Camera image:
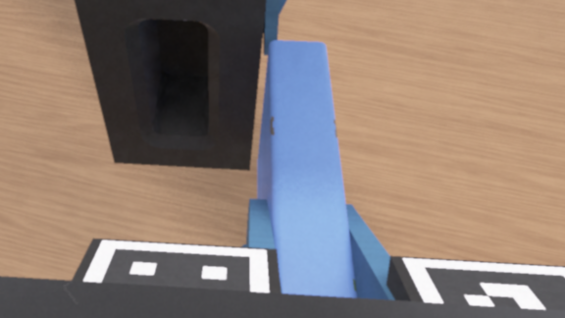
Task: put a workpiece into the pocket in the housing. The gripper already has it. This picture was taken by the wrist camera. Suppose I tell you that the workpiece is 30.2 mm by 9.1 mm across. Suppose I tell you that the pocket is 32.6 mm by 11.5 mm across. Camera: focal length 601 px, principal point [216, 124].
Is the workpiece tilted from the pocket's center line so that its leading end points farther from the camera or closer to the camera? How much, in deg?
farther, 8°
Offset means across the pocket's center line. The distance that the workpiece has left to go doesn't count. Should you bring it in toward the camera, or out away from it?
Out away from it
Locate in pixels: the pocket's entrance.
[176, 93]
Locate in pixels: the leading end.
[288, 107]
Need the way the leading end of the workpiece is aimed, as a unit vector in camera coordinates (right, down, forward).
[0.05, -0.72, 0.69]
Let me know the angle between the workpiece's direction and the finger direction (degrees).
29°
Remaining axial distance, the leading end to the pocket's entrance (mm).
3 mm
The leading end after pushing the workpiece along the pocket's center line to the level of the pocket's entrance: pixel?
[288, 95]
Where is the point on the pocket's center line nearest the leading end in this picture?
[174, 105]
